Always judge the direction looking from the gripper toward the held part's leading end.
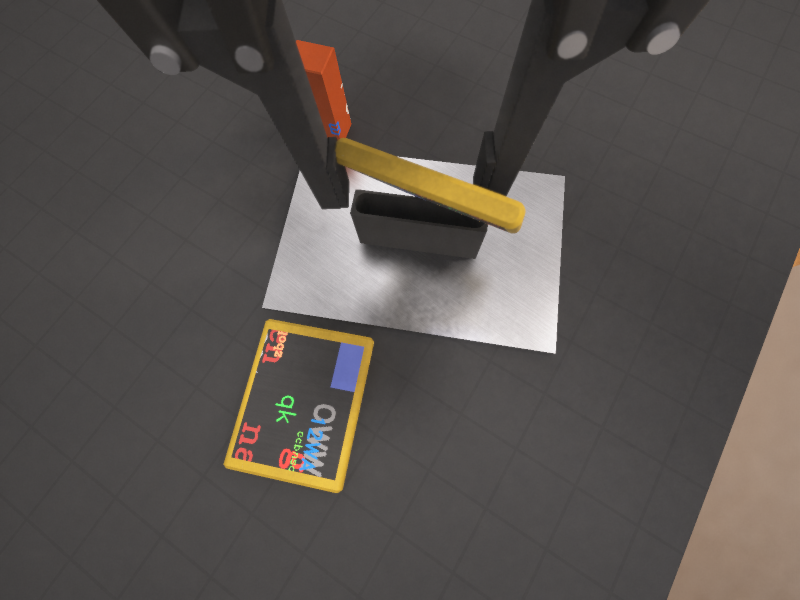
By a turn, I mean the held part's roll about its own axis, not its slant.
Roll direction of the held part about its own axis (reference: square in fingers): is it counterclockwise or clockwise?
clockwise
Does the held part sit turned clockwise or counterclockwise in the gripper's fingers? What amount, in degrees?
clockwise, 23°
